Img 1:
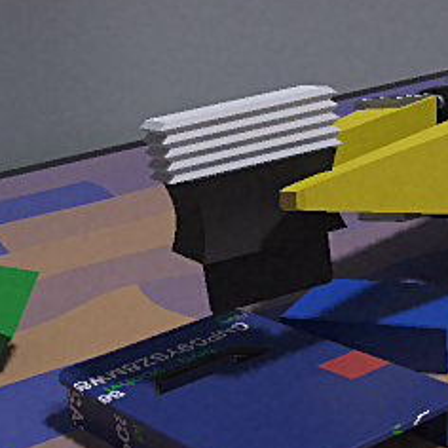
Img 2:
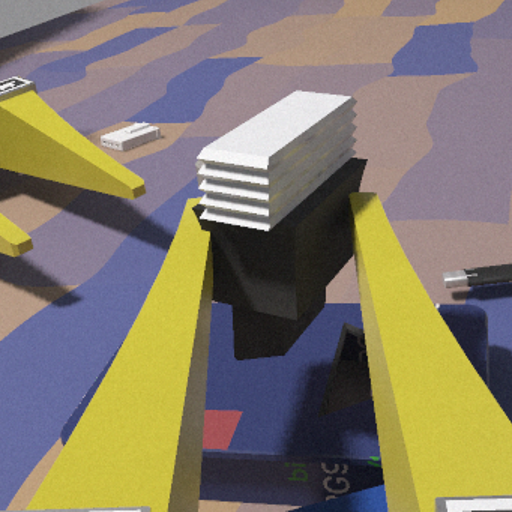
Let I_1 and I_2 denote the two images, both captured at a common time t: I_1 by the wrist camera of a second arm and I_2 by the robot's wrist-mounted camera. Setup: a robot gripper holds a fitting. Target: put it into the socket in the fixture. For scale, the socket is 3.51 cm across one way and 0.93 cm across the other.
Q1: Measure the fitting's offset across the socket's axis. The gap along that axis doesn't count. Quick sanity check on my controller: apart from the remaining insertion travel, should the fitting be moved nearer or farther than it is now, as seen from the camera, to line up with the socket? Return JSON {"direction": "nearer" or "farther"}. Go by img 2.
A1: {"direction": "farther"}
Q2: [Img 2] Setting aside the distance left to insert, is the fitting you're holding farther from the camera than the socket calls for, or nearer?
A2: Nearer
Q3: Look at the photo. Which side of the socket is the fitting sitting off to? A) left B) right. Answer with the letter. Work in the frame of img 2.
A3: A
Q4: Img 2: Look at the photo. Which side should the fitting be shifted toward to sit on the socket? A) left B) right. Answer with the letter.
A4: B
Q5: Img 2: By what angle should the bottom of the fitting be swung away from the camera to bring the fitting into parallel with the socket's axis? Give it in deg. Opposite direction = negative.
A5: -1
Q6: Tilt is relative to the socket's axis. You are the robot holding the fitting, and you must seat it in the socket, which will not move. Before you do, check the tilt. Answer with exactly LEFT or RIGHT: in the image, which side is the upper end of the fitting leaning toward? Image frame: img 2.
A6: RIGHT
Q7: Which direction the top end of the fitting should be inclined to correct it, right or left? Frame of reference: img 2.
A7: It should be inclined to the left.
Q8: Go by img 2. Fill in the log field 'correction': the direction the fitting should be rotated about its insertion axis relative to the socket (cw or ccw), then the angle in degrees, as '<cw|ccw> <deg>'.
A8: ccw 13
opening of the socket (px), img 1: (205, 366)
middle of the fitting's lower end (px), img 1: (266, 295)
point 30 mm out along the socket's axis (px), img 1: (191, 251)
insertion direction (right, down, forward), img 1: [0.11, 0.88, 0.45]
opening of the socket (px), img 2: (356, 366)
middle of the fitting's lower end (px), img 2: (288, 326)
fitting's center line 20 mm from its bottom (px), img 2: (286, 240)
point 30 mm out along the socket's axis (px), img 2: (344, 245)
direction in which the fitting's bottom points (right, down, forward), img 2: [0.02, 0.96, 0.29]
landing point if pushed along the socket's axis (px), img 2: (297, 398)
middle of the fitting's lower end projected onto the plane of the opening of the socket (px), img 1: (273, 361)
